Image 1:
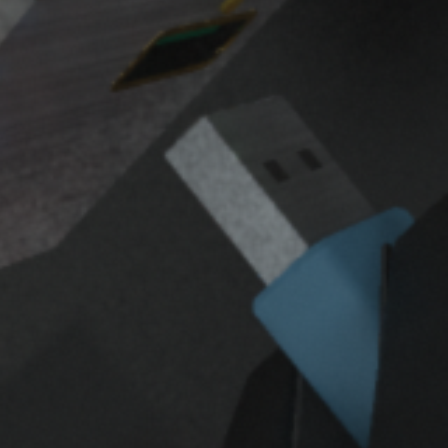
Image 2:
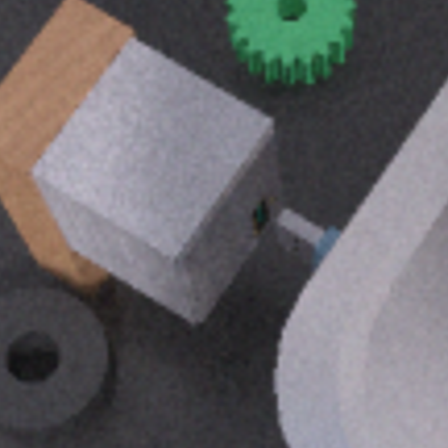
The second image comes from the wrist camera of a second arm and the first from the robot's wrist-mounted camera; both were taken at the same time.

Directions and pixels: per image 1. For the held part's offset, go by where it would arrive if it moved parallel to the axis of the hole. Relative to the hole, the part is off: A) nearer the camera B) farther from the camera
A

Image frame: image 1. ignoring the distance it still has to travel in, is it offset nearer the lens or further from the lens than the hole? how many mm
nearer the lens, 1.9 mm

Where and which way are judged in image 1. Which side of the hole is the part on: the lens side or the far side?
the lens side

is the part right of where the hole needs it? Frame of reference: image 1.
no

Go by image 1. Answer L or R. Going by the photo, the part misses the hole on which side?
L

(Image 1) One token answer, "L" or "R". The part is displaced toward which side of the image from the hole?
L
